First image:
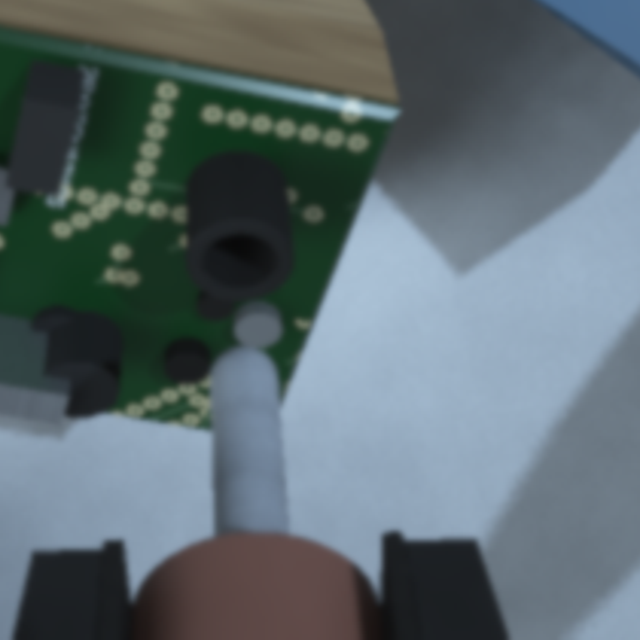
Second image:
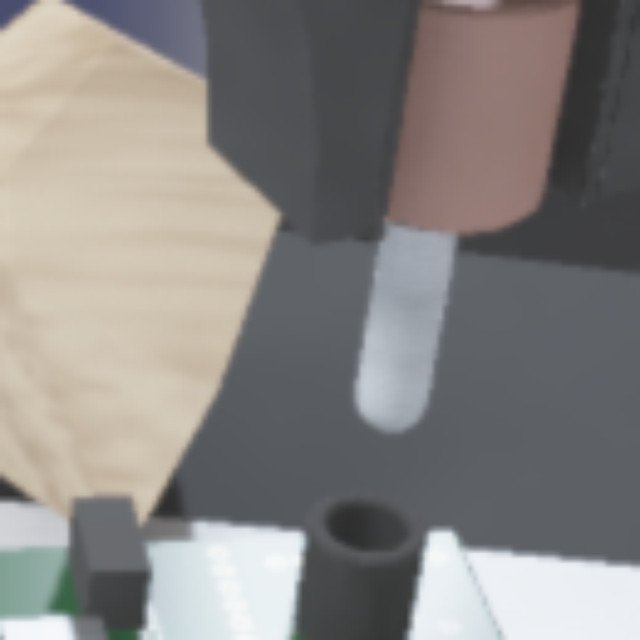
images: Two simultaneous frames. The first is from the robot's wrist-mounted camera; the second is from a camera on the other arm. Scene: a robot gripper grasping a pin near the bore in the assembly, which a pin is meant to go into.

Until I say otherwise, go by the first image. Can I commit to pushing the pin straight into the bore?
Yes. It's lined up and straight, so slide it straight in.
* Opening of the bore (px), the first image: (240, 264)
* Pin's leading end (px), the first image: (242, 355)
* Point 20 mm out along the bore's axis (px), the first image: (249, 465)
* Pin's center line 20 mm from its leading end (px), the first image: (254, 597)
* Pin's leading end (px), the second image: (386, 424)
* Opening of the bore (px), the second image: (367, 524)
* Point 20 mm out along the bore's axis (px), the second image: (404, 300)
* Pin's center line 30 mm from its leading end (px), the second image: (448, 57)
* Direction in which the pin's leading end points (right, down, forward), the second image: [-0.11, 0.85, 0.52]
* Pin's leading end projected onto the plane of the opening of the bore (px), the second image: (369, 528)
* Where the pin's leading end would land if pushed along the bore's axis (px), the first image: (238, 268)
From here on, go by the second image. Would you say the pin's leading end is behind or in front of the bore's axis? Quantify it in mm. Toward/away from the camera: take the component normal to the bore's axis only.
In front, 0.4 mm
